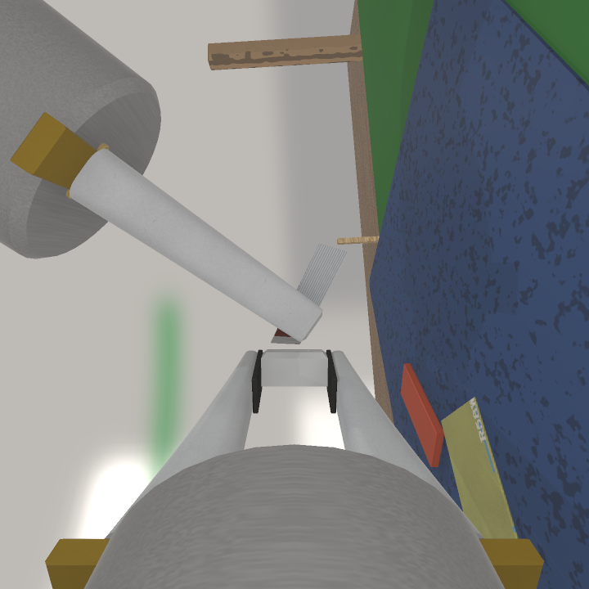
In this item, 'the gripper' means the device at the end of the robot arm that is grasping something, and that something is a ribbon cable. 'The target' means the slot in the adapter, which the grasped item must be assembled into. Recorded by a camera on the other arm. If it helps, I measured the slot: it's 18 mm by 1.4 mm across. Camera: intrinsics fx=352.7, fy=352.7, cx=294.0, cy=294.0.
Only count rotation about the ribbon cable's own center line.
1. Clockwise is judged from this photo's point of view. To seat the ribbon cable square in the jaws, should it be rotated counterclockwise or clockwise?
Clockwise

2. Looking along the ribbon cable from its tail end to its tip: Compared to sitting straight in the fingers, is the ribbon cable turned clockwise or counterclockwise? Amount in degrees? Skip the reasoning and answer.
30° counterclockwise

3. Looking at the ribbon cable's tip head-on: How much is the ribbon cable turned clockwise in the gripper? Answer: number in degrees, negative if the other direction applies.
30

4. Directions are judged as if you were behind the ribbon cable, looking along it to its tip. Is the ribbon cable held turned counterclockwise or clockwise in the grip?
Counterclockwise
